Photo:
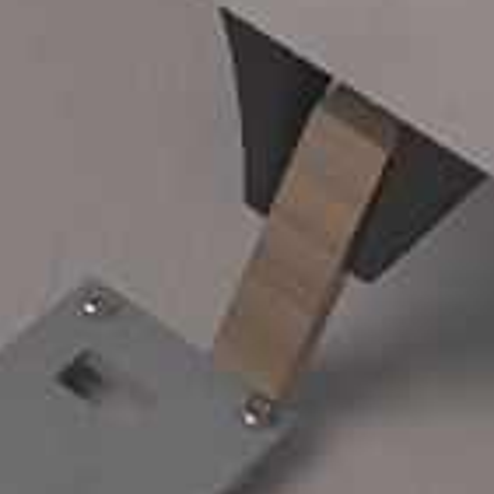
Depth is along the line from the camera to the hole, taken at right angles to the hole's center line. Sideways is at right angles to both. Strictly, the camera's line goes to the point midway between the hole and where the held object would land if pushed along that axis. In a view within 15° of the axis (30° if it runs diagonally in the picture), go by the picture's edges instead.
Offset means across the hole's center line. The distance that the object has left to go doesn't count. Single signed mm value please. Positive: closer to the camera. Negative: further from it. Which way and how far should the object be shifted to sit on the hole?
14.3

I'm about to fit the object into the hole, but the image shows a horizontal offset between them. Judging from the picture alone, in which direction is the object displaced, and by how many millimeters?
Right, 21.3 mm.

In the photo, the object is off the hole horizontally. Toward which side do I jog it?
The left side

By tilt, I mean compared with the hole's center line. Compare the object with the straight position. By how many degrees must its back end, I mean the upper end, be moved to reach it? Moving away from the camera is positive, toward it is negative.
+2.0°

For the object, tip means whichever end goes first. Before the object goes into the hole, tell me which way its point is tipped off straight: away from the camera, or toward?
Away
